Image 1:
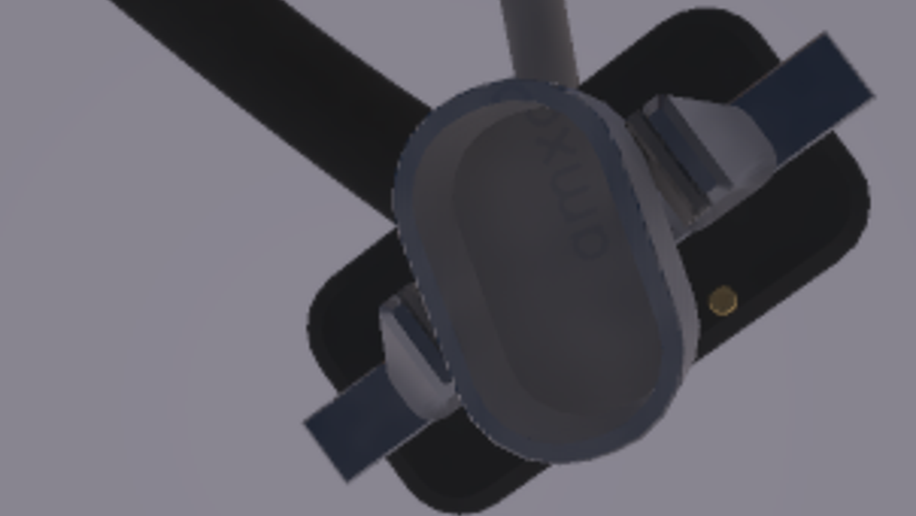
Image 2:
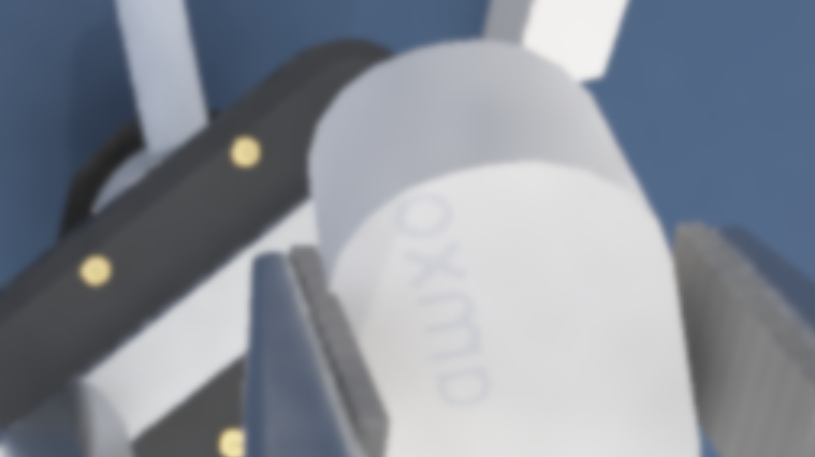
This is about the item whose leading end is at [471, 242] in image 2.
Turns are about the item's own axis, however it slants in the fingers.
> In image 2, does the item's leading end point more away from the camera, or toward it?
away

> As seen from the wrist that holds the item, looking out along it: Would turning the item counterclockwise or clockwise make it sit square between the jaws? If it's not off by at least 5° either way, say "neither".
clockwise
